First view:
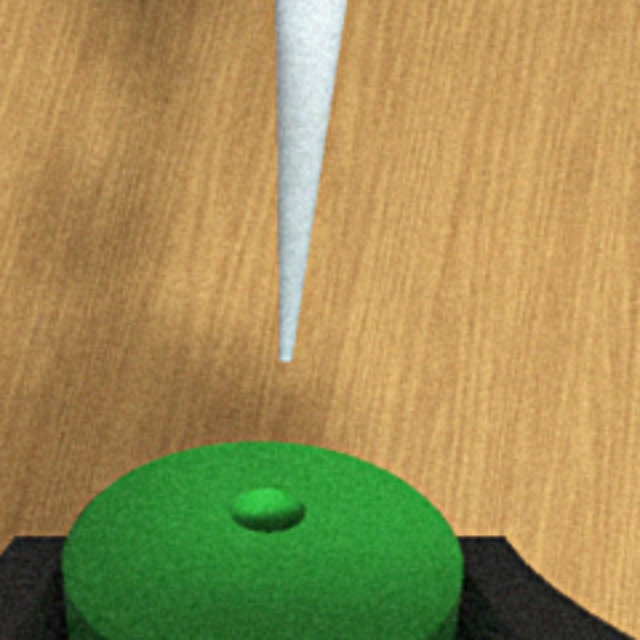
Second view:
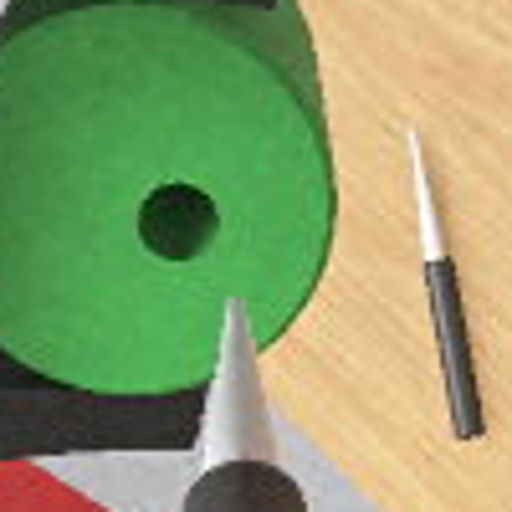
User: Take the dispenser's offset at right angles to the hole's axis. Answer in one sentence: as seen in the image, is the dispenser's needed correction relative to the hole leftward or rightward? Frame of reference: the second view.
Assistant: Its needed correction is leftward.
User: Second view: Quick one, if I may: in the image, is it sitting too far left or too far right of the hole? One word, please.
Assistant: right
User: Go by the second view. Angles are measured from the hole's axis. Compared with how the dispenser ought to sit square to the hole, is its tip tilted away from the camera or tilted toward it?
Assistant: Toward it
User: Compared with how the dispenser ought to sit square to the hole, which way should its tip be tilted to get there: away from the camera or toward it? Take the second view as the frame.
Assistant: Away from the camera
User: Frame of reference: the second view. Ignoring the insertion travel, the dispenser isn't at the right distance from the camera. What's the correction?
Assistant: Bring it closer to the camera.
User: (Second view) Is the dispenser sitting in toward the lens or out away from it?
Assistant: out
